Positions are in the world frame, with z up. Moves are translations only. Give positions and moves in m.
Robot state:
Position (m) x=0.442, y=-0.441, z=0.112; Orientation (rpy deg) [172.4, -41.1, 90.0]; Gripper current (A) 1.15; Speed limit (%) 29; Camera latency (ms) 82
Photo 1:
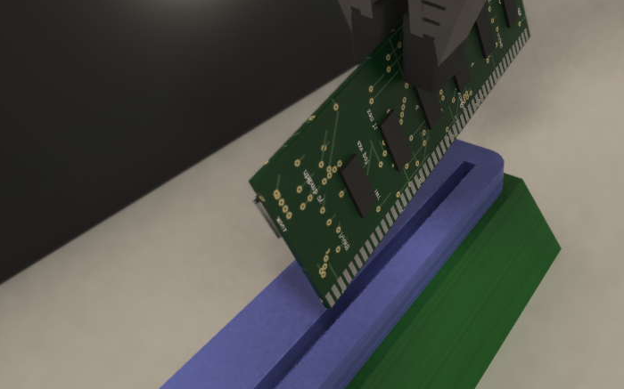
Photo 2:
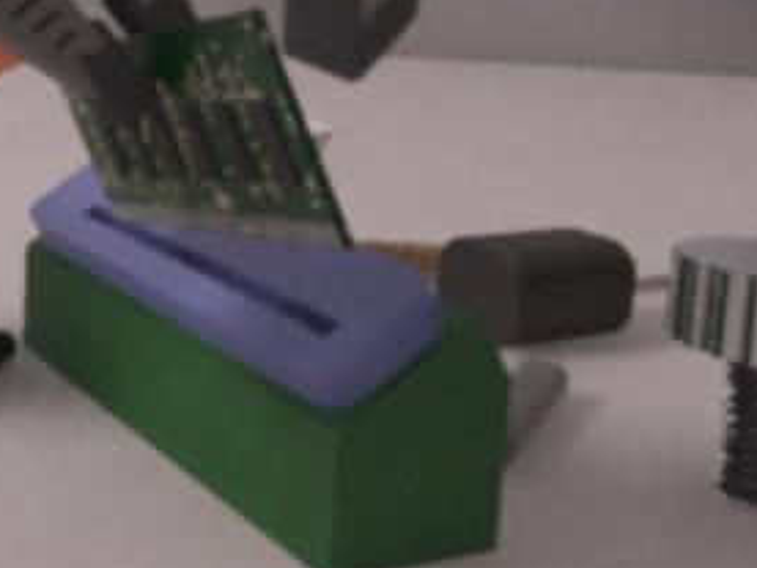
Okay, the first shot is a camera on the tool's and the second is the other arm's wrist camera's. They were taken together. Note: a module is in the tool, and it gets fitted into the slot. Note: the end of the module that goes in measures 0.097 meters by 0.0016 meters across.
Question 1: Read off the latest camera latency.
82 ms
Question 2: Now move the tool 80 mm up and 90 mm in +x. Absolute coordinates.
x=0.532, y=-0.441, z=0.192
